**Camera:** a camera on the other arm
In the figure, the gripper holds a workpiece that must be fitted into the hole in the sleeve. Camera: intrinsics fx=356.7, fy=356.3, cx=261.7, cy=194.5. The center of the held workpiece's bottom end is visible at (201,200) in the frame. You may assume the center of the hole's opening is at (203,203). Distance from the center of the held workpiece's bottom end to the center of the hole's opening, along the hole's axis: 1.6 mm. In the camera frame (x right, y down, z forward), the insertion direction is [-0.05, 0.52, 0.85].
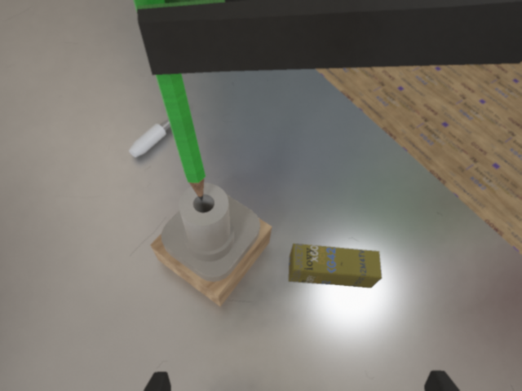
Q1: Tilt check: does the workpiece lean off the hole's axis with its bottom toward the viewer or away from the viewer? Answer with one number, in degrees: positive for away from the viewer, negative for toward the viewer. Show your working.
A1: Bottom at (201,200)
50 mm back along its center line: (178,111)
If it were straight, that would be at (188,128)
The difference has a component of 20.2 px away from the viewer
At about 2.04 px/mm, that's 20.2 / 2.04 = 9.9 mm
Its tail end leans asin(9.9 / 50) = 11° that way, so its bottom points toward the viewer
=> -11
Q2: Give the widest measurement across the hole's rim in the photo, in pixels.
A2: 22
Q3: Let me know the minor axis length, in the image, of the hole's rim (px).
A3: 18
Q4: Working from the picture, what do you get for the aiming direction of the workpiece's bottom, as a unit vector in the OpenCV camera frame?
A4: [0.05, 0.67, 0.74]
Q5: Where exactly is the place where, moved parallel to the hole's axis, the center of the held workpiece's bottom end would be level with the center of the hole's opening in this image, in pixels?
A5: (202,201)
